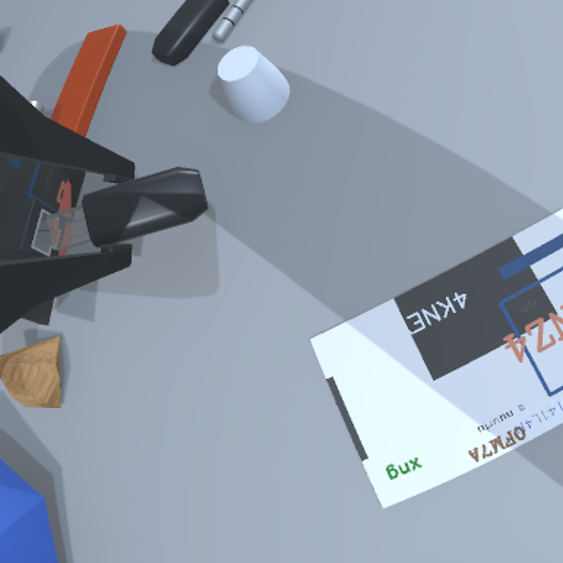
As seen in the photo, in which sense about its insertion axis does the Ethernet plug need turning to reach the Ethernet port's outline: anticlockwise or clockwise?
clockwise
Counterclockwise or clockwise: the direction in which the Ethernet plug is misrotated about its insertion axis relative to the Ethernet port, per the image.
counterclockwise
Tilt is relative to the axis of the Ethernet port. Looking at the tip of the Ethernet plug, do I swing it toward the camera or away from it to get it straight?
Away
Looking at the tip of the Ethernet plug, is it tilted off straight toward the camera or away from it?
Toward
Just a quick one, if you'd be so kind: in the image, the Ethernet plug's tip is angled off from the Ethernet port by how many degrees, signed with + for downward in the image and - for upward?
+14°
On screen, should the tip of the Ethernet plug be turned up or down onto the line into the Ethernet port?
up
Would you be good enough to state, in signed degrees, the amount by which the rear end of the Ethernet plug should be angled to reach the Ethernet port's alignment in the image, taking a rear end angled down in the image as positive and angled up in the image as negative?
+14°
